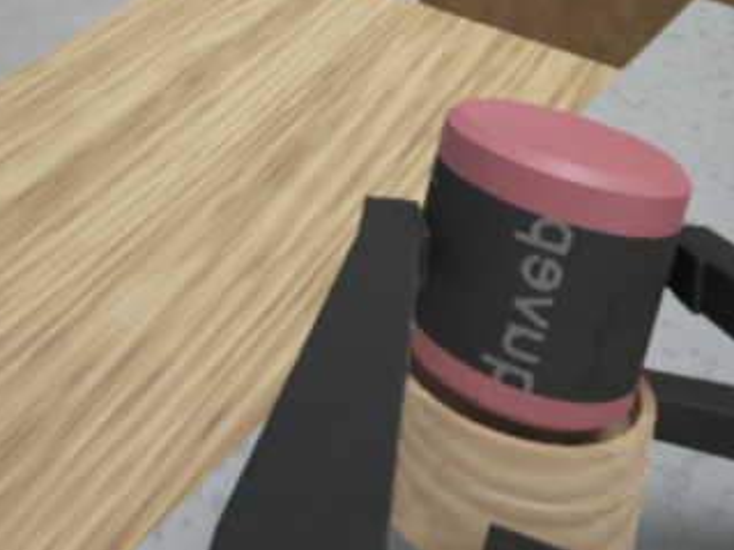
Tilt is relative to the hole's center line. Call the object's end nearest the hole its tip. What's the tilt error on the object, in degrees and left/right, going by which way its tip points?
6° left
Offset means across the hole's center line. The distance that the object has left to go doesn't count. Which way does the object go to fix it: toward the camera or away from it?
Away from the camera, 2.5 mm.
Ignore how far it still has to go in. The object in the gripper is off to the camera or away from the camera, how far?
To the camera, 2.5 mm.
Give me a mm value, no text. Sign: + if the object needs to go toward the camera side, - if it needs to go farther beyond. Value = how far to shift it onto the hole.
-2.5
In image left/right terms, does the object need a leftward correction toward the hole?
No
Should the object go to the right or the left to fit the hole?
It should go to the right.
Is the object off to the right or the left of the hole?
It's off to the left.
